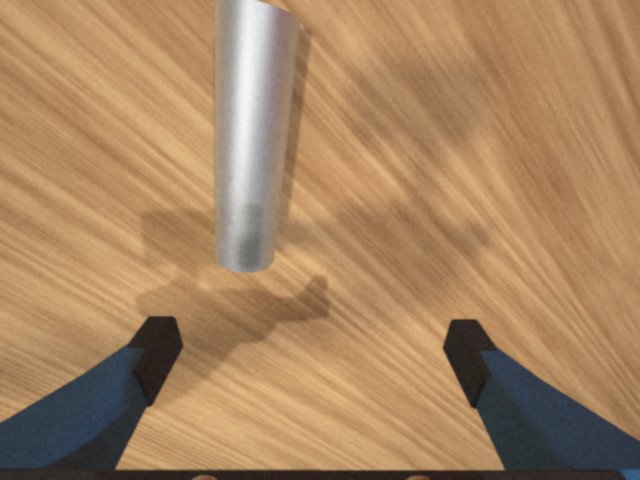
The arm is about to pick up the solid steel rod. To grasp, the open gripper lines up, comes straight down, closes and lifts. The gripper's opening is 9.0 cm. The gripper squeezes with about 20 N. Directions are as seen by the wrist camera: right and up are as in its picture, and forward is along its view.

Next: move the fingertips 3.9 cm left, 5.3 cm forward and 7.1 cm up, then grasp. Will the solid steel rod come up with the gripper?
No.

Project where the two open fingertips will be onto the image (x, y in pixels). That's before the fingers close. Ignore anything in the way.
[155, 162] and [327, 165]

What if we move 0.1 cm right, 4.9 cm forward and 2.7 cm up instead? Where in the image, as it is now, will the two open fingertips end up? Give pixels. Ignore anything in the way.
[230, 247] and [405, 249]

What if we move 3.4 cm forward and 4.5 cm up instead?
[216, 208] and [413, 211]
